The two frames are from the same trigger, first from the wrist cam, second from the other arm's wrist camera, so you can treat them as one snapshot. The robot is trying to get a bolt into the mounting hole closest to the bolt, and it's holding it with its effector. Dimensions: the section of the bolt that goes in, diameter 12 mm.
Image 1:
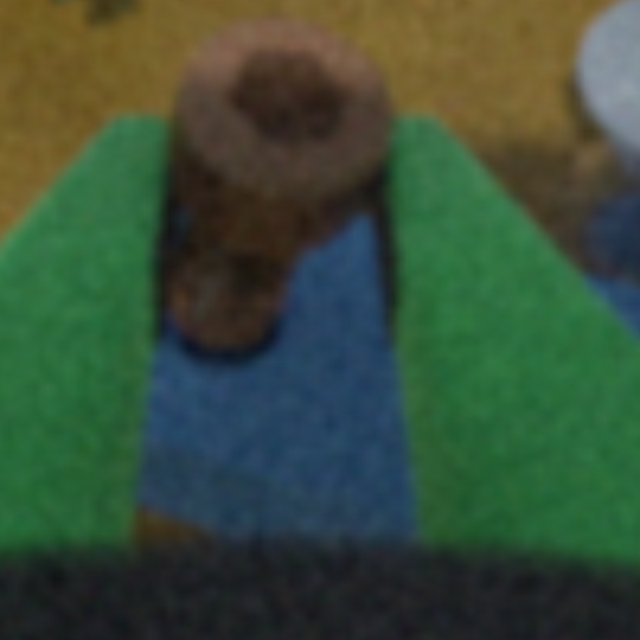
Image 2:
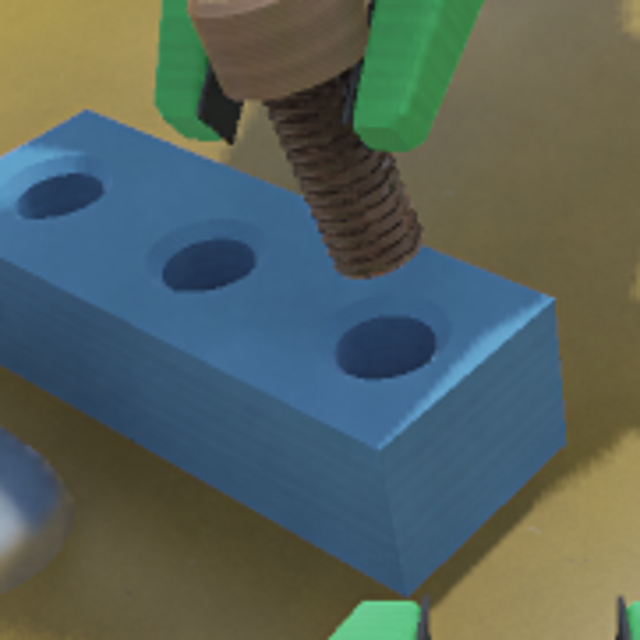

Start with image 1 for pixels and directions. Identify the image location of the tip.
[222, 299]

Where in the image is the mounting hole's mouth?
[224, 308]

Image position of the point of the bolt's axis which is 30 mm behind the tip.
[273, 146]

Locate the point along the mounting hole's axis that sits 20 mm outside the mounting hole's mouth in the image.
[208, 216]

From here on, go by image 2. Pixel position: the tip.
[380, 253]

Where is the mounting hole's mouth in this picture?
[383, 335]

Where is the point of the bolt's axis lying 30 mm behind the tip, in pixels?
[288, 33]

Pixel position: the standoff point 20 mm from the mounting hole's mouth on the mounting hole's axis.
[360, 201]

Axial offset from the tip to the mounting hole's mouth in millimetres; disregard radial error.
9.7 mm

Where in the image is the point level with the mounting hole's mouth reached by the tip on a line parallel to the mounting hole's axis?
[391, 315]

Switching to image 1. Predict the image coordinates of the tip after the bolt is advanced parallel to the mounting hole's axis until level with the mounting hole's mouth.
[229, 340]

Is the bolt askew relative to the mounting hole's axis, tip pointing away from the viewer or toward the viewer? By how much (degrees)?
away, 3.1°

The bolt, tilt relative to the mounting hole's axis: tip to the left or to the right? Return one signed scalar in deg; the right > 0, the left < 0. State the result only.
-13.0

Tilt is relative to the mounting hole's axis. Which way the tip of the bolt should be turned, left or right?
It should be turned to the right.

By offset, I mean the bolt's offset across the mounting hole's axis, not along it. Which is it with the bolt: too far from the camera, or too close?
Too close to the camera, 3.9 mm.

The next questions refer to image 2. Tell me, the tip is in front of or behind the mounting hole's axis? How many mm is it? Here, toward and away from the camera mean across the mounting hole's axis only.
behind, 3.7 mm

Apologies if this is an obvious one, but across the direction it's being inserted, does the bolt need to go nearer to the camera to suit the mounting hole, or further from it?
nearer
